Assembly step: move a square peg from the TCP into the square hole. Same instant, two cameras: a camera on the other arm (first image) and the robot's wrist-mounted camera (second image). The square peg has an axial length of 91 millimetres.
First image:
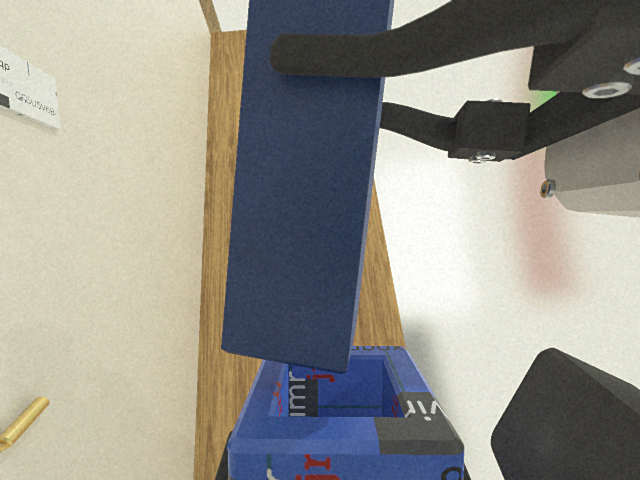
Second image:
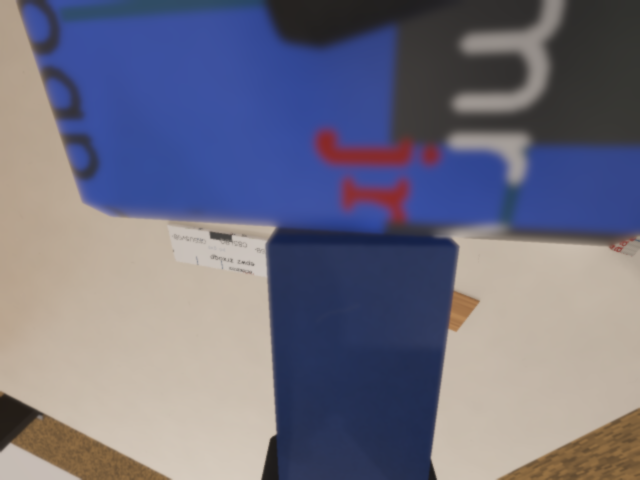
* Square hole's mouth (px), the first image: (336, 380)
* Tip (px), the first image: (297, 341)
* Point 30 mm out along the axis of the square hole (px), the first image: (336, 262)
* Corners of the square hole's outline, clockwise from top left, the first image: (287, 356), (382, 356), (405, 414), (273, 413)
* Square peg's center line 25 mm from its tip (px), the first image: (307, 242)
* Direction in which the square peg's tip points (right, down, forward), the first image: [-0.10, 0.99, 0.09]
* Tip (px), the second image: (355, 214)
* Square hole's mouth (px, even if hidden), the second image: (351, 171)
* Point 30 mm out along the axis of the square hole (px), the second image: (348, 339)
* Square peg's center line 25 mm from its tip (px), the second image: (352, 333)
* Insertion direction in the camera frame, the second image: [-0.02, -0.91, -0.41]
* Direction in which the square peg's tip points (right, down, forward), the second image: [0.00, -0.95, -0.31]
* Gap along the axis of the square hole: 10.0 mm
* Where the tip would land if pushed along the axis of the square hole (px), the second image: (357, 158)
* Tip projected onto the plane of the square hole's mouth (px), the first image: (297, 379)
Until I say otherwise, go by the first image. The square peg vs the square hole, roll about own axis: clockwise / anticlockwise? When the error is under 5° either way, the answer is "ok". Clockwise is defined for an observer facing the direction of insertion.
Clockwise
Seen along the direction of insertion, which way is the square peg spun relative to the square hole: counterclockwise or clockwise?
It's spun clockwise.
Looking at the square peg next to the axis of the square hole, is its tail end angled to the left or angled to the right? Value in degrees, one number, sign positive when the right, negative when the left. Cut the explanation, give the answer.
6
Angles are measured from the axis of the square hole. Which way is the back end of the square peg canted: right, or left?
It's canted right.
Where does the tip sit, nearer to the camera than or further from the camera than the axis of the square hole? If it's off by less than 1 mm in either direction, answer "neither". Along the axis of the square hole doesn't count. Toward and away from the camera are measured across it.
neither
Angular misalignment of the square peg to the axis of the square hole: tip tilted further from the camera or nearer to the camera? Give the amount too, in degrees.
0°
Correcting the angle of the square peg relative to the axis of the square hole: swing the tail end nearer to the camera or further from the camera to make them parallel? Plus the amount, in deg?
0°
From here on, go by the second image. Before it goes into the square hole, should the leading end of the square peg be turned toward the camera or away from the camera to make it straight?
toward
